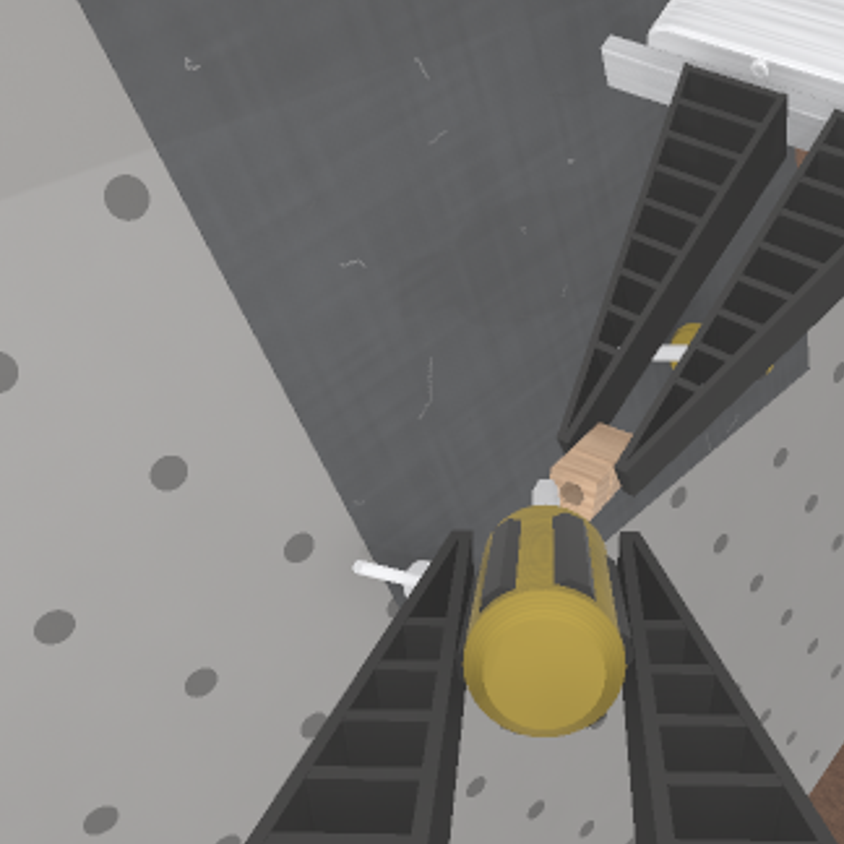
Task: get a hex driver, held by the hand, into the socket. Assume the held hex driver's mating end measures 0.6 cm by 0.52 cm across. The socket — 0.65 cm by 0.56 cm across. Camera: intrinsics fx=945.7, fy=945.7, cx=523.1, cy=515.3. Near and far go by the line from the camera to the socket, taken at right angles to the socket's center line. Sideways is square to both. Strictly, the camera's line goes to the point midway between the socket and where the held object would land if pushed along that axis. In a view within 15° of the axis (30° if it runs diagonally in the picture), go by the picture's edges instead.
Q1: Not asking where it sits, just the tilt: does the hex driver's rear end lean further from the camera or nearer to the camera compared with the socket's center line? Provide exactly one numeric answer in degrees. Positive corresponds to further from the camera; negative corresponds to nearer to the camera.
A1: -30

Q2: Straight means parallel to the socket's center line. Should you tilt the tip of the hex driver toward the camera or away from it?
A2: toward

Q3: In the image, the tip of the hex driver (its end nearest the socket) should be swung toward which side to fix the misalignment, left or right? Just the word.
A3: right

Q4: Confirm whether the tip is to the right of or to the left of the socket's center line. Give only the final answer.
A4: Left

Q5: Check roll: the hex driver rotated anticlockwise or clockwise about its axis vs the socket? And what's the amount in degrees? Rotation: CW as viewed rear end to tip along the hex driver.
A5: Hard to tell from this view: probably between 3° clockwise and 28° anticlockwise. A closer look or another angle would help.

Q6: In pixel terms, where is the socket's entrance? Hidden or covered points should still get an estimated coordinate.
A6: (571, 493)

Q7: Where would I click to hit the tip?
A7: (546, 489)

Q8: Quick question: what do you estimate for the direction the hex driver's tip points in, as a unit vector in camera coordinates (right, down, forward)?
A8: [0.03, -0.29, 0.96]

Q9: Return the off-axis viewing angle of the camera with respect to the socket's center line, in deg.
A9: 40

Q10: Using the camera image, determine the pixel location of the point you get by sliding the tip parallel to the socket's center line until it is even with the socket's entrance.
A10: (550, 485)
